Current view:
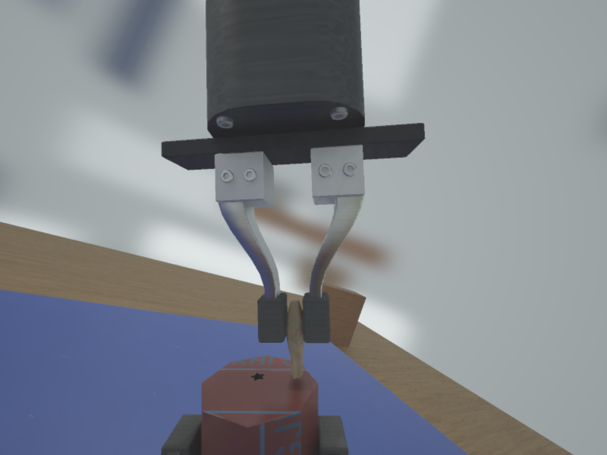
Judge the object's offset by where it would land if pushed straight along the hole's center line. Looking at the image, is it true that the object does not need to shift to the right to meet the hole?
Yes

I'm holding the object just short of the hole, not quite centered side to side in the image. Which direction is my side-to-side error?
Rightward.

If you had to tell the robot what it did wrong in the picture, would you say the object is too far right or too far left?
I'd say it's too far right.

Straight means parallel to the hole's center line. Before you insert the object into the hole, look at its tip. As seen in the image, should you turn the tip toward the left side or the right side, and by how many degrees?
The left side, 2 degrees

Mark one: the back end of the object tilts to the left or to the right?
left

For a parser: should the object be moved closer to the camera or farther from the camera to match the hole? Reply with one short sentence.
It should be moved farther from the camera.

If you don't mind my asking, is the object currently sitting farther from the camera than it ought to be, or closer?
closer

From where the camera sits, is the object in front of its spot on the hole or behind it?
in front
